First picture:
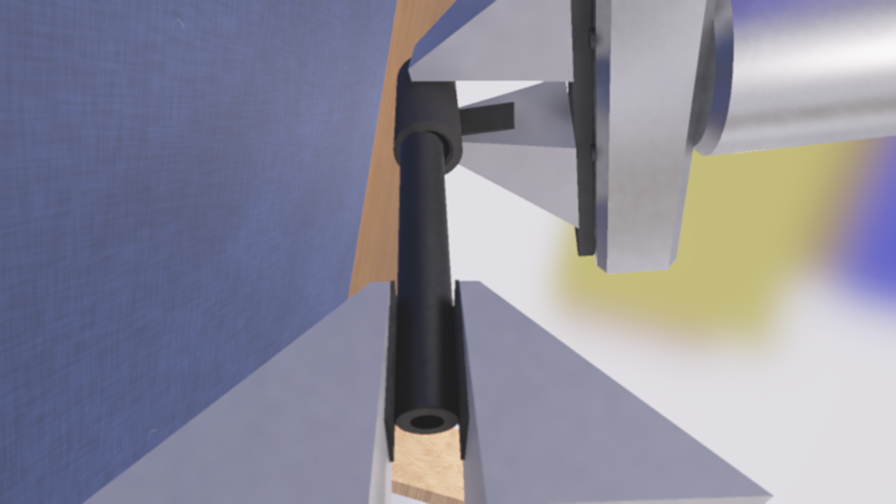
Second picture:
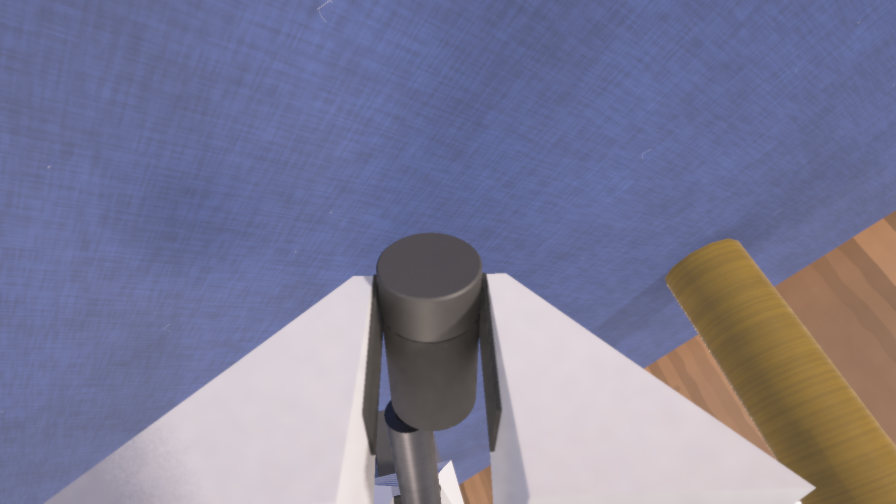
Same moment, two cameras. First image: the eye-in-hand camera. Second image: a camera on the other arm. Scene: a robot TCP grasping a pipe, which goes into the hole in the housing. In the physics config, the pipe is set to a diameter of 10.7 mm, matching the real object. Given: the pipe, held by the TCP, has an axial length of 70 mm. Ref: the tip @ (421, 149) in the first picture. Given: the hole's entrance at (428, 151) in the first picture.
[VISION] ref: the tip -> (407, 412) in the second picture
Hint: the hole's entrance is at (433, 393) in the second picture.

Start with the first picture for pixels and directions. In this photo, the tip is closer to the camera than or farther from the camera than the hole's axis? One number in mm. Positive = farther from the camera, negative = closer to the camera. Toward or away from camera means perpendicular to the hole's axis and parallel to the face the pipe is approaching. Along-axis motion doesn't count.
-6
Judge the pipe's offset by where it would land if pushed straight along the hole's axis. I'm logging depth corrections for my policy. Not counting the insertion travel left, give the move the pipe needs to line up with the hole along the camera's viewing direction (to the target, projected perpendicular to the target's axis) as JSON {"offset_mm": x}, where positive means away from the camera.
{"offset_mm": 6}
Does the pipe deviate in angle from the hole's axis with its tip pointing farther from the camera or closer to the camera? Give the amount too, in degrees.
2° closer
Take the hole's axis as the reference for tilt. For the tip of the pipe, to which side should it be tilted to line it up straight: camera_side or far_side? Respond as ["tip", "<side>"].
["tip", "far_side"]
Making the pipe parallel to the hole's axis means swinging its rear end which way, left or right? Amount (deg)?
0°
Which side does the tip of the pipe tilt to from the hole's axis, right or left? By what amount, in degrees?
0°
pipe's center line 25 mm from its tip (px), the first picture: (423, 221)
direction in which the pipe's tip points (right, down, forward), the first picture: [-0.05, -0.75, 0.66]
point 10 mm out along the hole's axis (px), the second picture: (434, 420)
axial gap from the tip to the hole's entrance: 7 mm
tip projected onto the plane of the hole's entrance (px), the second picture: (406, 393)
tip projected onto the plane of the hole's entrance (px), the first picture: (421, 132)
